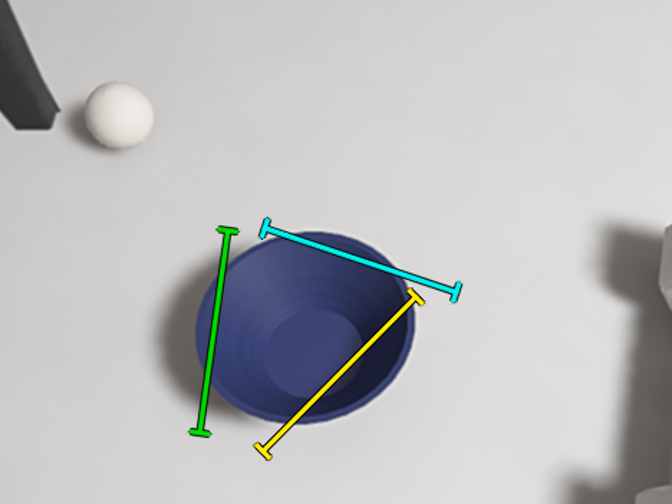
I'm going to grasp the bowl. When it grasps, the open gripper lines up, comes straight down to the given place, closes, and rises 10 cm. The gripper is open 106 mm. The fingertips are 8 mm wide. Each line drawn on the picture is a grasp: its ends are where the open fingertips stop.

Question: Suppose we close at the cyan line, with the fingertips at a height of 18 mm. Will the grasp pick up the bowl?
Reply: No.
